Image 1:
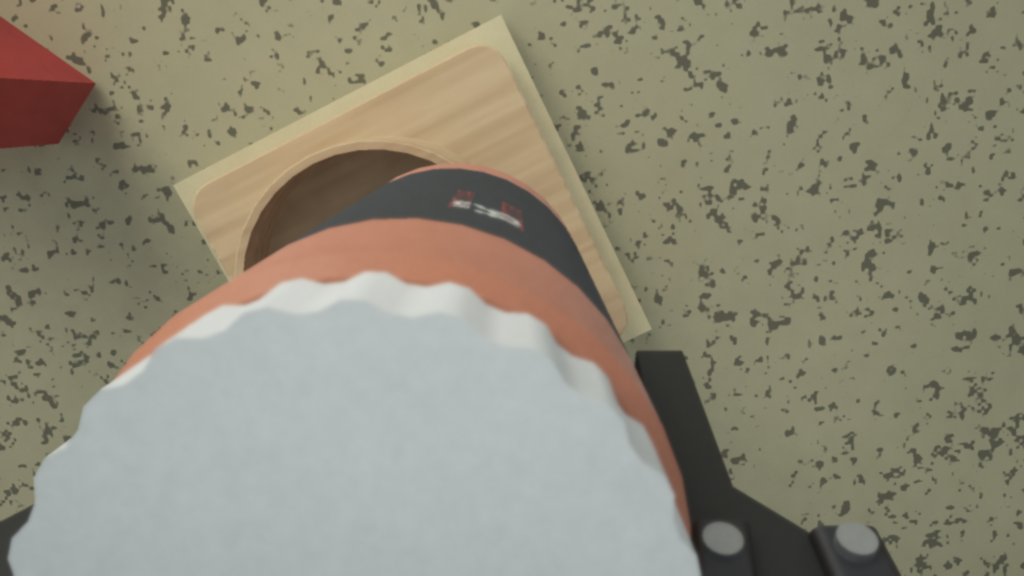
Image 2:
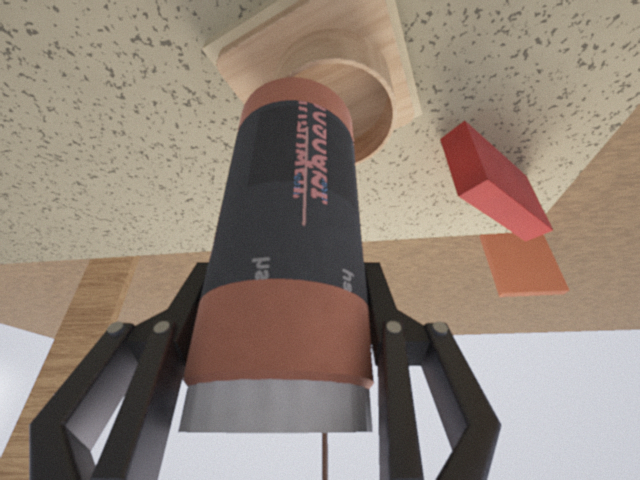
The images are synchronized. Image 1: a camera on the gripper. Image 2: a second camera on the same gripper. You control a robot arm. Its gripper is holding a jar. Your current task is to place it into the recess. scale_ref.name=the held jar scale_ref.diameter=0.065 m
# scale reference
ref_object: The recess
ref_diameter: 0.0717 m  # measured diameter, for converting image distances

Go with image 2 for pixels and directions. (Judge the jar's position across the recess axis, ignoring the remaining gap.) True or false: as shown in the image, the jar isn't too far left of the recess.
False

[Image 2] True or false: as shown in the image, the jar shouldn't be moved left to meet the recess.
True

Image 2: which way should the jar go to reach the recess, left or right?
right

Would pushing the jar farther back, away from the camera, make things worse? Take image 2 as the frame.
Yes
